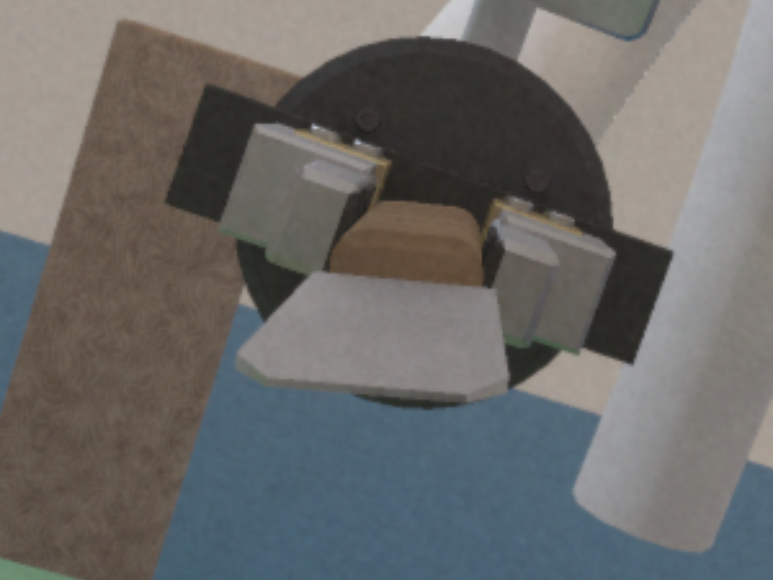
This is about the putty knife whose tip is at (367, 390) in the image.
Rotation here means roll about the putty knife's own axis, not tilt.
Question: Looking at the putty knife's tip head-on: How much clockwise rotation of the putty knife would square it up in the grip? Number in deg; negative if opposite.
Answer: 14

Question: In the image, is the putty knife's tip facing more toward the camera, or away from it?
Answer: toward
